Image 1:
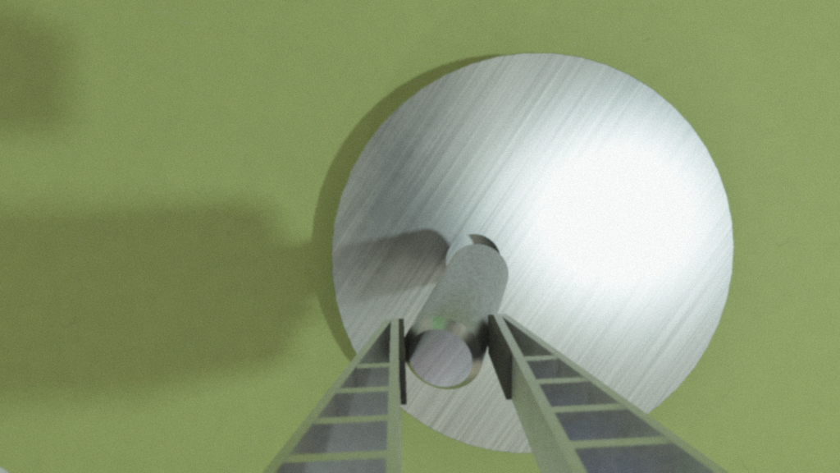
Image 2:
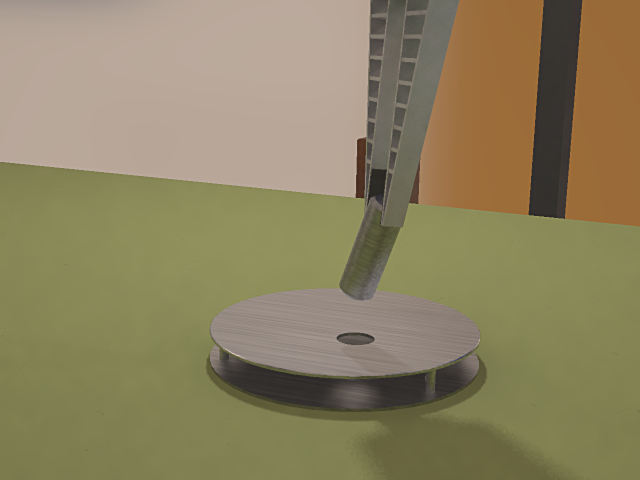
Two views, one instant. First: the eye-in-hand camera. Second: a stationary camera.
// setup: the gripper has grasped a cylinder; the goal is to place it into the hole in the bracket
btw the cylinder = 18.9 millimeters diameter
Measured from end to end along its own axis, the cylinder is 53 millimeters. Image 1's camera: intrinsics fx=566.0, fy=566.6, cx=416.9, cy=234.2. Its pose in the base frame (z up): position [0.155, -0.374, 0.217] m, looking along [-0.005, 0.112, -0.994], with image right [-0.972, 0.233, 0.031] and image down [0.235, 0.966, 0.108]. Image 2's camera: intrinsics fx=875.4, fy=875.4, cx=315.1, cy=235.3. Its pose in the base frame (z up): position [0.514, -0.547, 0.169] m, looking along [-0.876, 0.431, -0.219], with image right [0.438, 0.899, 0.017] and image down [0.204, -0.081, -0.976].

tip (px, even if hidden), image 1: [479, 270]
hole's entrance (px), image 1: [473, 261]
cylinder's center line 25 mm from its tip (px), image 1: [463, 304]
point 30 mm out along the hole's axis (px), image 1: [486, 276]
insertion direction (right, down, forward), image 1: [-0.03, -0.11, 0.99]
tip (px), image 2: [355, 292]
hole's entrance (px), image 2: [355, 338]
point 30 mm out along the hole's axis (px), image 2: [357, 282]
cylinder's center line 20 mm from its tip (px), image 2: [367, 259]
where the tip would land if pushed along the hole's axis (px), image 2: [354, 339]
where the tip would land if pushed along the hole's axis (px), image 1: [469, 258]
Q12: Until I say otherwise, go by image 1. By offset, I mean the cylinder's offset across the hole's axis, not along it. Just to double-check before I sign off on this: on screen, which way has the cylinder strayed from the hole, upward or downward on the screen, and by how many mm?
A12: Upward, 1.2 mm
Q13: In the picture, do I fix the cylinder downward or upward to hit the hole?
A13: Fix it downward in the picture.
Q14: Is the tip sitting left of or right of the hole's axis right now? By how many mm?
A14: 1.5 mm left
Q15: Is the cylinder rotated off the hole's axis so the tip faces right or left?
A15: right
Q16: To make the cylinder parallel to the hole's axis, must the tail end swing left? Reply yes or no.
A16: no
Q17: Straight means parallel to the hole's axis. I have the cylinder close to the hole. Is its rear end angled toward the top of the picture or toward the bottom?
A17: Bottom
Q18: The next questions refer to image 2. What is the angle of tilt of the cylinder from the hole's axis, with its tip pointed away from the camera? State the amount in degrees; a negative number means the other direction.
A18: 14
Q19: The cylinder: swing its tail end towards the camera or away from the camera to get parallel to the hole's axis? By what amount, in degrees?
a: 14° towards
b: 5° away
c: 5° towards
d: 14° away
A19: d
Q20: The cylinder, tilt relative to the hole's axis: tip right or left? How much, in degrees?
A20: 17° left
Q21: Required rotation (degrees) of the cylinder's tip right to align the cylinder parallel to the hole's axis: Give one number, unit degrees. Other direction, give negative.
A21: 17
